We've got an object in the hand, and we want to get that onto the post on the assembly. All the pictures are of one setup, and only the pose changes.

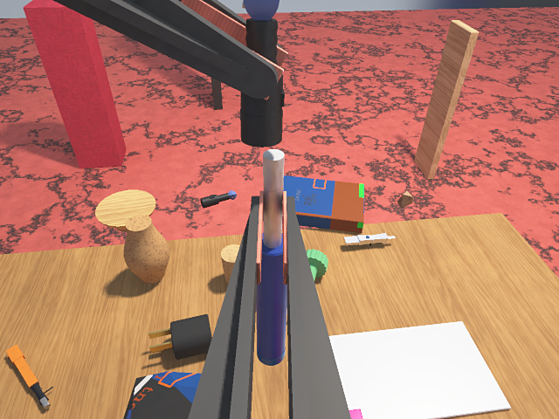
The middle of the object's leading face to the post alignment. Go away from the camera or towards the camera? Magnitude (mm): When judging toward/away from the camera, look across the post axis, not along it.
Away, 0.4 mm
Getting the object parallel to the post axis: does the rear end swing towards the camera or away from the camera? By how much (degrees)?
Towards, 9°
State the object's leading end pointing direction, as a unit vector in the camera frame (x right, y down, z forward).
[-0.02, 0.86, 0.51]
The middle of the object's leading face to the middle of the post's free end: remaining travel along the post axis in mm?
5.6 mm

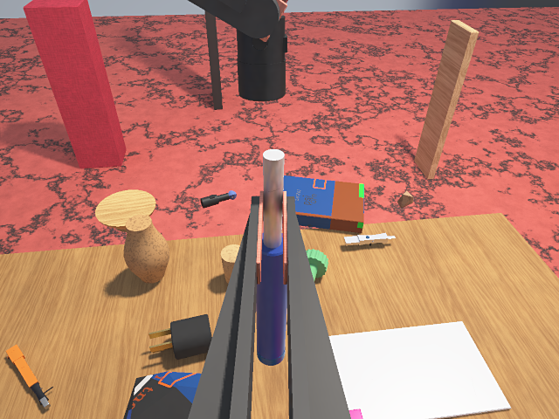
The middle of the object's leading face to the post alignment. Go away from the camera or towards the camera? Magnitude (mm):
Away, 5.6 mm
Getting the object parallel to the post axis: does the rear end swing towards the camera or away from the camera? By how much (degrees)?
Towards, 8°
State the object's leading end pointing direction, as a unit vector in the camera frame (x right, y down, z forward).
[0.00, 0.85, 0.53]
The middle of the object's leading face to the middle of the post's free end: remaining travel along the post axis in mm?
22.4 mm
